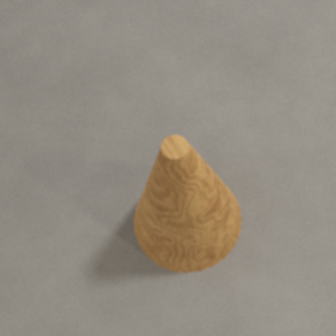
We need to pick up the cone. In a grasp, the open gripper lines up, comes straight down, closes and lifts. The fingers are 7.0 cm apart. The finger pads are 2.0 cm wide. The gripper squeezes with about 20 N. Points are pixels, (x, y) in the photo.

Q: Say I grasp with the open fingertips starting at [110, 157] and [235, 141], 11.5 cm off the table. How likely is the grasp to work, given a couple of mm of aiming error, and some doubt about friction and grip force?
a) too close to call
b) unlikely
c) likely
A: a
